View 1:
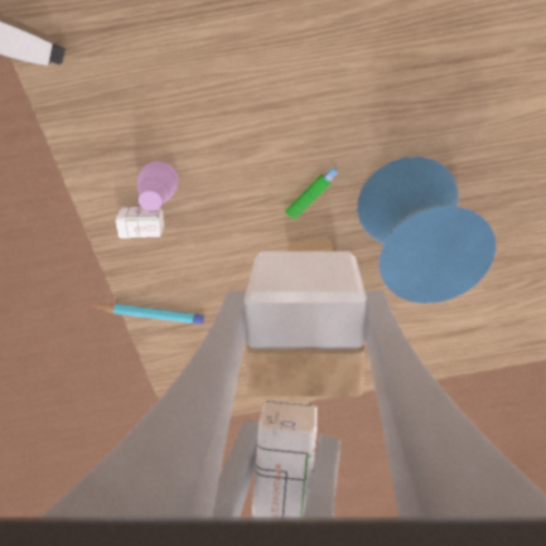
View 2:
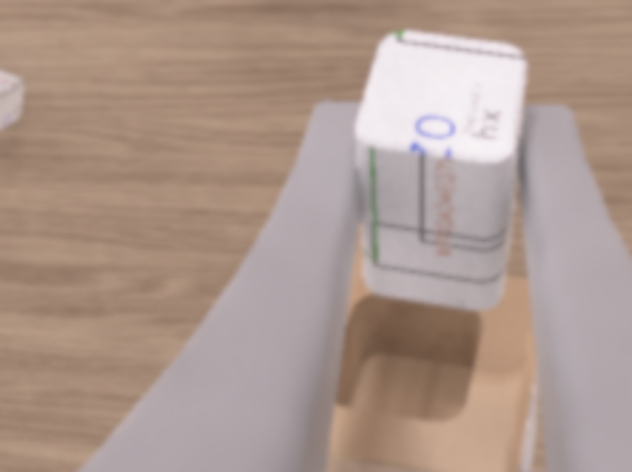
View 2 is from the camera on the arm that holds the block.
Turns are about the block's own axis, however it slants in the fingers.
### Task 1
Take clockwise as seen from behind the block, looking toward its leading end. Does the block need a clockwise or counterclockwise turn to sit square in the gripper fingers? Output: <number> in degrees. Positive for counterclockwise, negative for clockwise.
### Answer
9
